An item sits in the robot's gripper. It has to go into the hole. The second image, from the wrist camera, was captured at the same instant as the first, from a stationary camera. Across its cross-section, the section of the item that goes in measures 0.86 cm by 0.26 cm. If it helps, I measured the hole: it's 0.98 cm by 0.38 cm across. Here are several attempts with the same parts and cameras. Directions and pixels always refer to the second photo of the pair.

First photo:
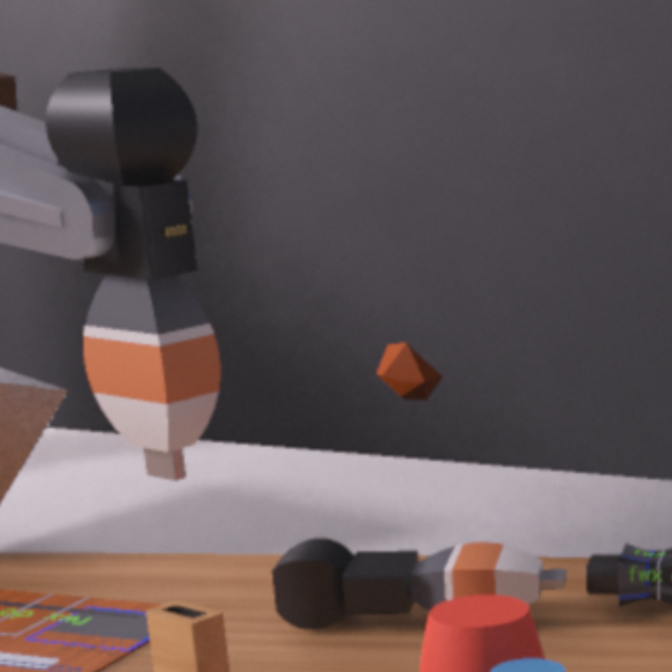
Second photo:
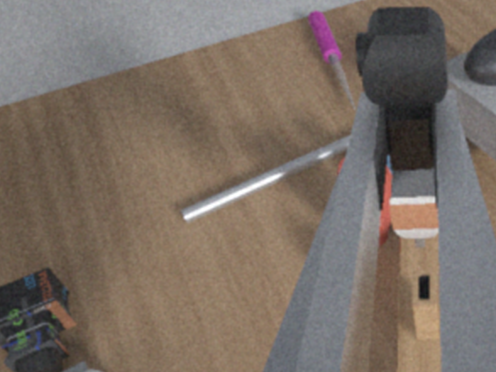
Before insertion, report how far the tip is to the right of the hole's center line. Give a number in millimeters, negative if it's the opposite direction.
0.0
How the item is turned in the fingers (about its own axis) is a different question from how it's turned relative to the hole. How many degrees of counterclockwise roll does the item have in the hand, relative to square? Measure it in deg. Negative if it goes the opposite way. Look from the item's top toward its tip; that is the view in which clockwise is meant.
0.0
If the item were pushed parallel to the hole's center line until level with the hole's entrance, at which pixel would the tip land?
(424,287)
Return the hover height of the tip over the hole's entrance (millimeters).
26.0 mm

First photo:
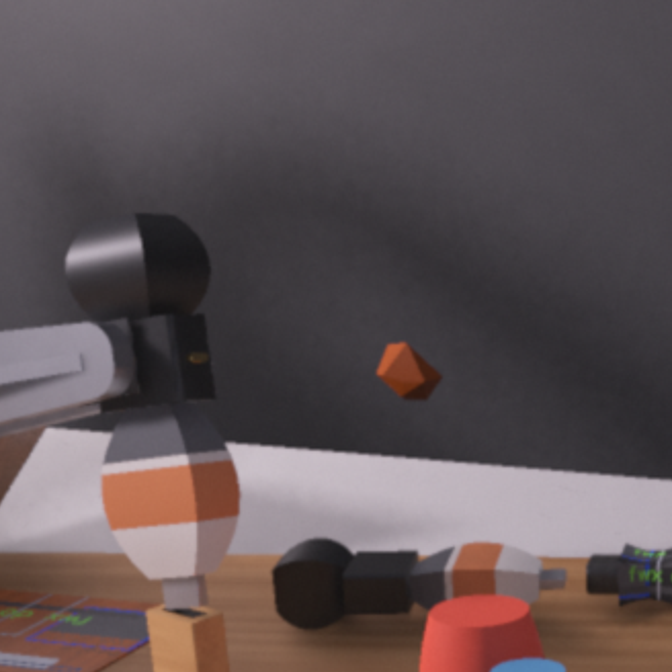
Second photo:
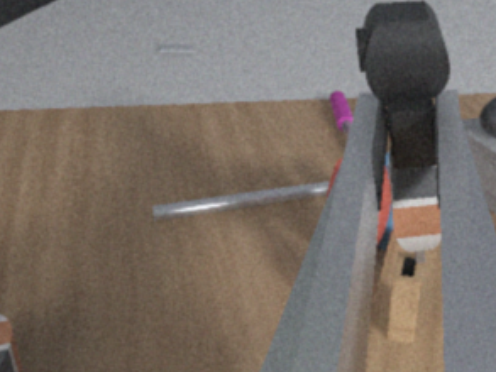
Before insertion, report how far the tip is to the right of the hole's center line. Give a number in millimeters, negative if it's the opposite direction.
2.6
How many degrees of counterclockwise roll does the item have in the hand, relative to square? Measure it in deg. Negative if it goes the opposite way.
5.9
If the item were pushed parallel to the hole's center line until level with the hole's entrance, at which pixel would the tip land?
(418,259)
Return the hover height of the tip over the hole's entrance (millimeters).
2.3 mm
